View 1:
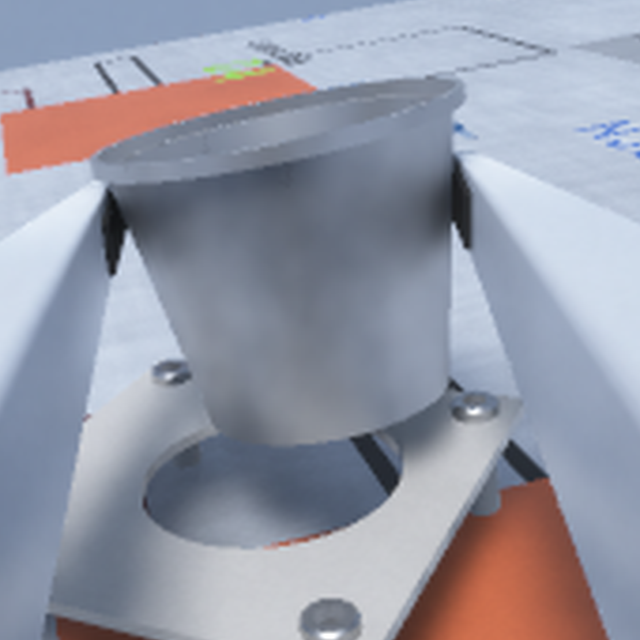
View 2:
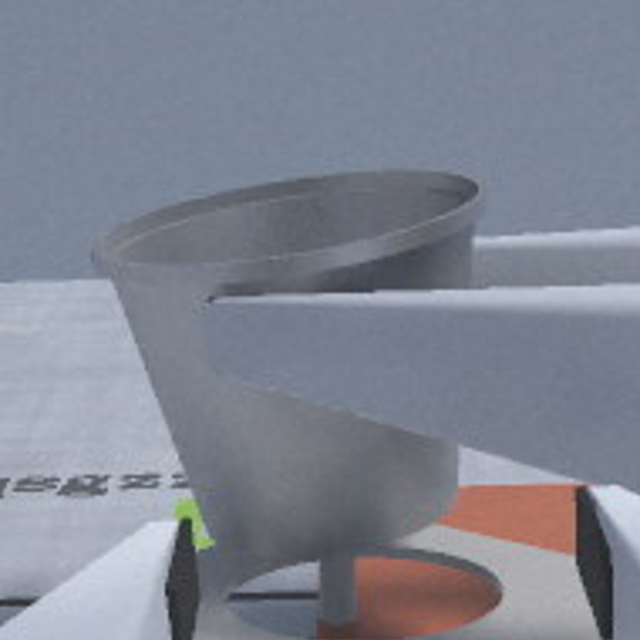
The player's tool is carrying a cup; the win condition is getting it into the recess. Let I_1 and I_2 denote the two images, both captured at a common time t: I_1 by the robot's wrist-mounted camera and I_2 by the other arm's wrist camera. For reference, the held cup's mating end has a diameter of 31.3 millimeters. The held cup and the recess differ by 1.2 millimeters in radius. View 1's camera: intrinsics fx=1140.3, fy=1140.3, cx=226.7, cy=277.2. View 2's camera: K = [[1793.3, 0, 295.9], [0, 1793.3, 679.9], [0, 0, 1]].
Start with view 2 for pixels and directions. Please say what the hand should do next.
Tilt the cup's back end 7° right and 3° to the far side, pivoting on its bottom. Shift the cup 3.7 mm right and 9.6 mm to the near side. Then slide it straight in.
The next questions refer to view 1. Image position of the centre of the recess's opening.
[270, 472]
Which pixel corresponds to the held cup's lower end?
[328, 393]
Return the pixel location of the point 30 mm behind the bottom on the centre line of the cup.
[283, 168]
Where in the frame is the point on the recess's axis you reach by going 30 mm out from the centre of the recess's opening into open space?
[238, 252]
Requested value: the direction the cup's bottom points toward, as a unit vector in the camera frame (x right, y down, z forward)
[0.21, 0.95, 0.24]
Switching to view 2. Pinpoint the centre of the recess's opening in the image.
[363, 590]
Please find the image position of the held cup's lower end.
[331, 509]
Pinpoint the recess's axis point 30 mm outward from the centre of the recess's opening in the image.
[358, 342]
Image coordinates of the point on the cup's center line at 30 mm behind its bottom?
[295, 268]
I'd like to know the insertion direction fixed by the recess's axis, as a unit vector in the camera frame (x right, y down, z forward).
[0.03, 0.92, 0.39]
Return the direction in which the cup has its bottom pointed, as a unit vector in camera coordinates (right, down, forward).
[0.15, 0.89, 0.42]
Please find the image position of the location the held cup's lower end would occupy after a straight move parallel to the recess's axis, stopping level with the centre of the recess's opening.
[332, 565]
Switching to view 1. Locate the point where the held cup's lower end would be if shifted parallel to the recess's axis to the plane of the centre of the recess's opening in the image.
[334, 442]
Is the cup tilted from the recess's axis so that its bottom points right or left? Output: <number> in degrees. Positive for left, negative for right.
-4
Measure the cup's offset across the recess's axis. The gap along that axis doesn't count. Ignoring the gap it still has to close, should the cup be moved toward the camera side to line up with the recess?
Yes
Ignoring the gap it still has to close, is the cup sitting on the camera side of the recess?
No
